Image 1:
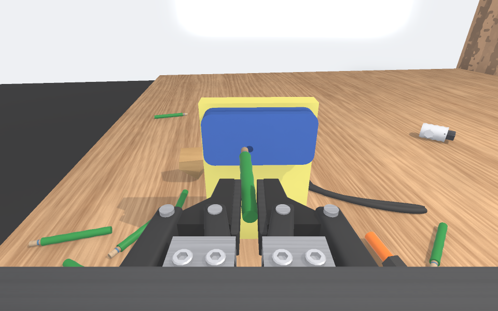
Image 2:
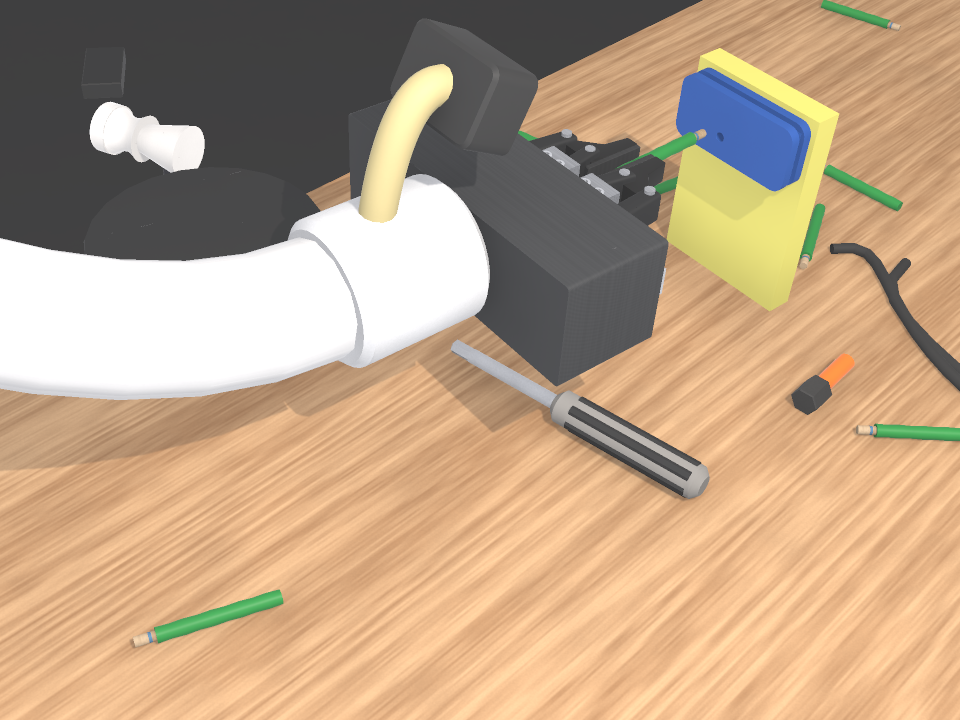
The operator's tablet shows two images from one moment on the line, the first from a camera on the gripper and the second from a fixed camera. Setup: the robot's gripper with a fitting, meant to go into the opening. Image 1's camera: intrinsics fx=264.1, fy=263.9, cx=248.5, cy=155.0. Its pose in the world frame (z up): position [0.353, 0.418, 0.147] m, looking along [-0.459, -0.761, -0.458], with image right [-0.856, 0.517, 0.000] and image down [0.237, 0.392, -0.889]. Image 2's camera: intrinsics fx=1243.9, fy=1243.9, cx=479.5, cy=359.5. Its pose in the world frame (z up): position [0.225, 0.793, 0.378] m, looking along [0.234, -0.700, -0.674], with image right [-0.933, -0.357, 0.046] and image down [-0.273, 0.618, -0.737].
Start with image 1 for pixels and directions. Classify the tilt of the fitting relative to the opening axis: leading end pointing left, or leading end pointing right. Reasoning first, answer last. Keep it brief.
Leading end at (244,150)
50 mm back along its center line: (249,210)
If it were straight, that would be at (245,210)
The difference has a component of 4.1 px right
At about 2.73 px/mm, that's 4.1 / 2.73 = 1.5 mm
Its back end leans asin(1.5 / 50) = 2° that way, so its leading end points left
Final answer: Left

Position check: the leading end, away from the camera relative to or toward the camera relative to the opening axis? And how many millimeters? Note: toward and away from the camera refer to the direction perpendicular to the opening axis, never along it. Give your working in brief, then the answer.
Image 1: leading end at (244,150), opening at (249,149)
Image 2: leading end at (703,132), opening at (719,137)
Let g be the gap along the axis, d the offset away from image 1's camera, and s the offset to the right in image 1
s ≈ -2.7 mm
In image 1 it looks 0.2 mm out along the axis: 0.44 g + 0.9 d + 0.02 s = 0.2
In image 2 it looks 5.8 mm out along the axis: 0.73 g + 0.48 d - 0.5 s = 5.8
Solving: g = 8.7 mm, d = -4.0 mm
Final answer: Toward, 4.0 mm
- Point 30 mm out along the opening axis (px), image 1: (250,177)
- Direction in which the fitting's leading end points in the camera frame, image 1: [-0.05, -0.46, 0.89]
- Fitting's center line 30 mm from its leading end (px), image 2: (657,155)
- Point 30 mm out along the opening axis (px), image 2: (673,158)
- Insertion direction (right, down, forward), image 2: [0.77, -0.40, 0.49]
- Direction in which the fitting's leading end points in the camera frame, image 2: [0.75, -0.42, 0.51]
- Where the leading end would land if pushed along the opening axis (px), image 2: (716,126)
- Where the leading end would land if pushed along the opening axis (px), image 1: (244,143)
